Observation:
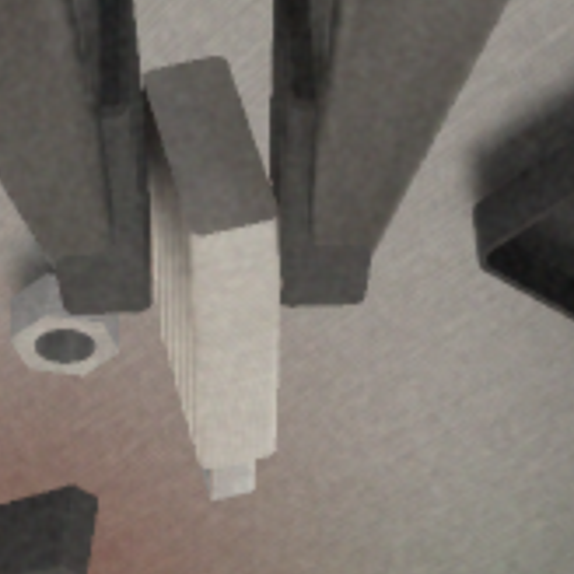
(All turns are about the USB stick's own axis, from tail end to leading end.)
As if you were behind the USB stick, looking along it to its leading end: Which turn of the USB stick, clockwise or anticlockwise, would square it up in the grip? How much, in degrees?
clockwise, 13.0°
